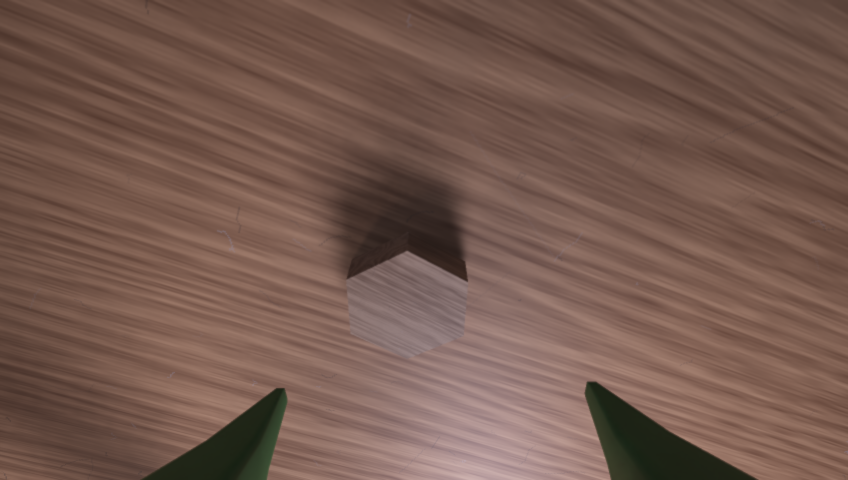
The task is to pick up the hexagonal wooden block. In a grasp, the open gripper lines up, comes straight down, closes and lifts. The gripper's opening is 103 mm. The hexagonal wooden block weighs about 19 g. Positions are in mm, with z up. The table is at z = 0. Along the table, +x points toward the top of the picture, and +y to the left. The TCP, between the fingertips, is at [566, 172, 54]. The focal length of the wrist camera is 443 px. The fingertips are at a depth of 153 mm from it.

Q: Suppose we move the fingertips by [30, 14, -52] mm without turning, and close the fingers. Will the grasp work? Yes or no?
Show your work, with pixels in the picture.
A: Open fingertips: [276, 243] and [525, 235]
Their height above the table: 2 mm
Way in: clear.
The fingers overlap it by 13 mm from their tips.
They only catch its edge, so the first finger pushes it aside.
Answer: No

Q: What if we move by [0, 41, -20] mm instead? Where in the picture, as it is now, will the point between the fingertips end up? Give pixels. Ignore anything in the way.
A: [328, 349]
